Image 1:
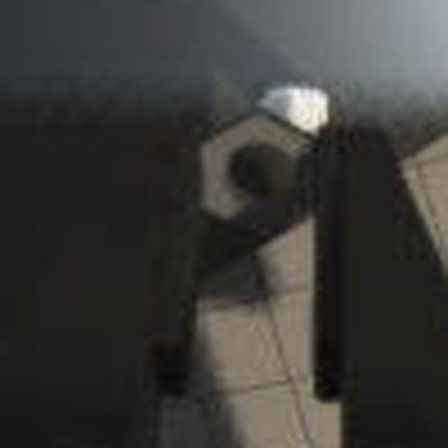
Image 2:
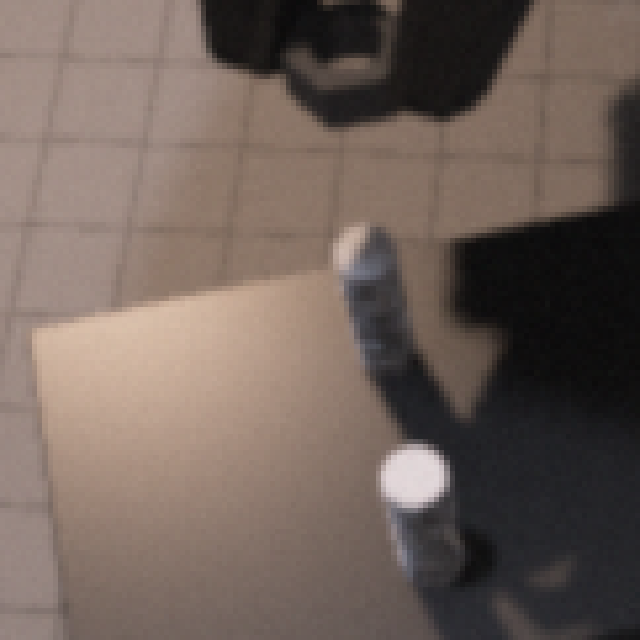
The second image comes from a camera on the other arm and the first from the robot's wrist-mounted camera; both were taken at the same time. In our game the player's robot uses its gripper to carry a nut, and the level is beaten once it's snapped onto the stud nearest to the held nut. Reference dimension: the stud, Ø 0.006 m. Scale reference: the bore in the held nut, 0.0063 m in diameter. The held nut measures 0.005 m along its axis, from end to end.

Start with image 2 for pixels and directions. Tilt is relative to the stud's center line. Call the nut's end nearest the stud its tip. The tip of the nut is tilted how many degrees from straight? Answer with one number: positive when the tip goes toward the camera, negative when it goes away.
+8°

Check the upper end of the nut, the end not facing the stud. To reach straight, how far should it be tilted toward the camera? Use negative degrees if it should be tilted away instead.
8°

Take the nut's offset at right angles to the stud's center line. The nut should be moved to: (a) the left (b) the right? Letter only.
a

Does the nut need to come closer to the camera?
Yes.

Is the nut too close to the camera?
No.
